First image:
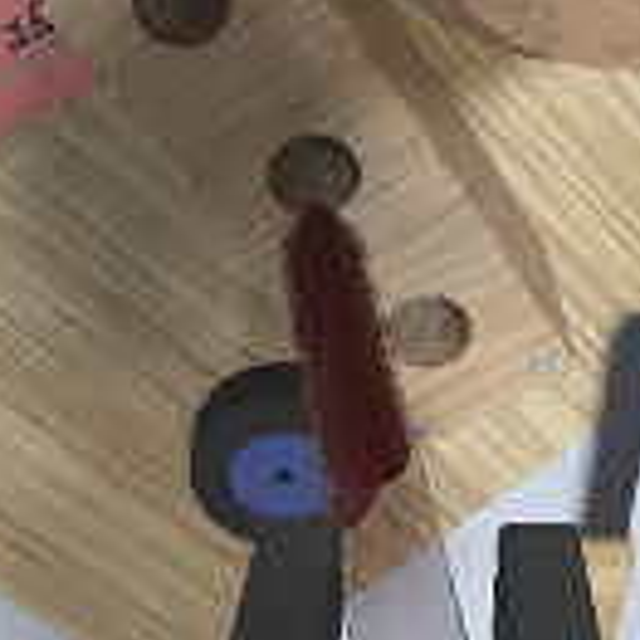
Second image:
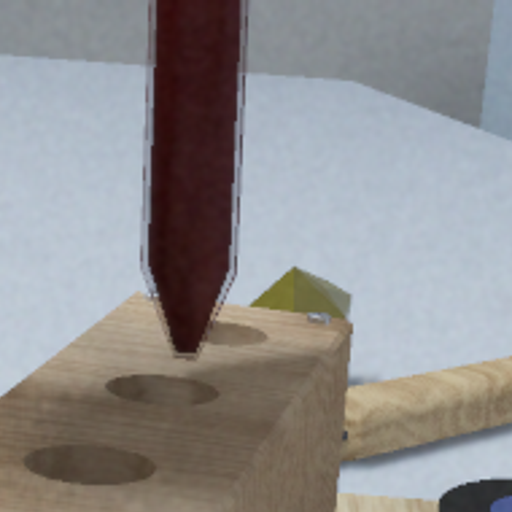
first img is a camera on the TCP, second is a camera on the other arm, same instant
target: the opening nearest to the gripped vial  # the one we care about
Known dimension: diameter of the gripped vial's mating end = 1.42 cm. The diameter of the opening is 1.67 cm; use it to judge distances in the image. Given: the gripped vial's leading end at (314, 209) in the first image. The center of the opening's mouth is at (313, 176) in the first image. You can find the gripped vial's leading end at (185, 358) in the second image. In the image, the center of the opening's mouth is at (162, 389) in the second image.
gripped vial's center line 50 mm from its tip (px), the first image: (355, 399)
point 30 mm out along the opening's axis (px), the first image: (310, 260)
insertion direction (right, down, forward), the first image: [-0.04, -0.67, 0.74]
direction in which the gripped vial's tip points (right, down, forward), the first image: [-0.17, -0.74, 0.65]
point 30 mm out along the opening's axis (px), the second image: (173, 184)
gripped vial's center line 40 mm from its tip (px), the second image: (196, 79)
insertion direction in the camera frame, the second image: [-0.12, 0.92, 0.38]
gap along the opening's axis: 4 mm
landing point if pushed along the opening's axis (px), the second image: (183, 385)
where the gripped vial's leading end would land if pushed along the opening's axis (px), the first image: (314, 198)
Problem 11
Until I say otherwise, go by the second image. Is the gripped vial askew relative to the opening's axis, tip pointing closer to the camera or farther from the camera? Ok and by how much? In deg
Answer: closer, 10°
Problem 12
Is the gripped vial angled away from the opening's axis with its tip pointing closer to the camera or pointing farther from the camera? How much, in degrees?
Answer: closer, 10°
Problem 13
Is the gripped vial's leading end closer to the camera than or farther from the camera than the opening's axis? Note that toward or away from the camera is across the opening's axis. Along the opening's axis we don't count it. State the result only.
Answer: farther
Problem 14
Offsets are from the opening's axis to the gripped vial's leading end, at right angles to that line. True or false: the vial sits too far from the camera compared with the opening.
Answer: True
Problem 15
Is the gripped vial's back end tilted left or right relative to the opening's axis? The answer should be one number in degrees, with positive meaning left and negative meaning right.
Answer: 1
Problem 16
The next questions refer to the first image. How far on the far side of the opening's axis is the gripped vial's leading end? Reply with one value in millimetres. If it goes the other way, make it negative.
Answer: 4
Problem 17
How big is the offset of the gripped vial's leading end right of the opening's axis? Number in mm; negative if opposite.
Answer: 0
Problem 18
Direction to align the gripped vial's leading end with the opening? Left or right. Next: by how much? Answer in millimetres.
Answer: 0 mm
